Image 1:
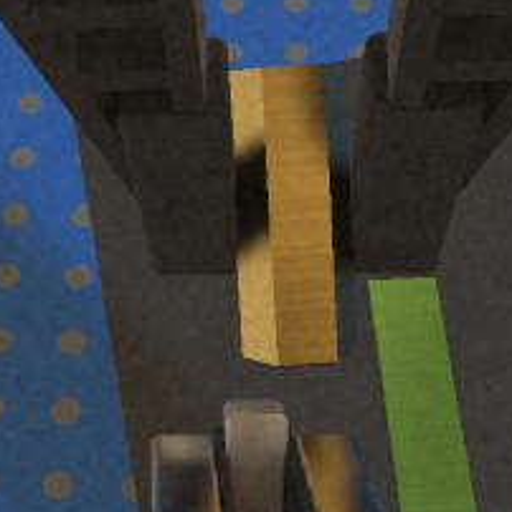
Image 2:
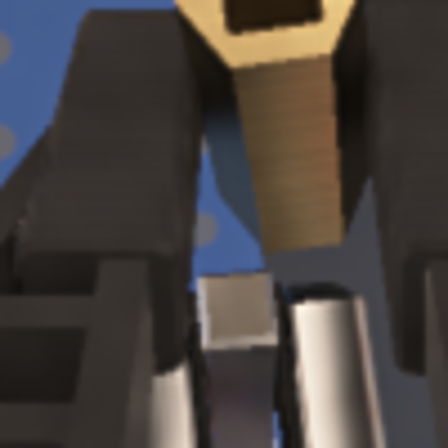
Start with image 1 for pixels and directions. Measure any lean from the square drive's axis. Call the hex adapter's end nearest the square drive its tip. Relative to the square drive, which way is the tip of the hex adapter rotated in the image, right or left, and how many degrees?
Right, 4 degrees
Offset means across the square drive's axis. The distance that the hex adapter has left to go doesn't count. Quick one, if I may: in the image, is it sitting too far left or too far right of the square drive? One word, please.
right
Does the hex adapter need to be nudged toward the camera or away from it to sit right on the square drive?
Toward it
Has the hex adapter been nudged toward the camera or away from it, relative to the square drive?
Away from it
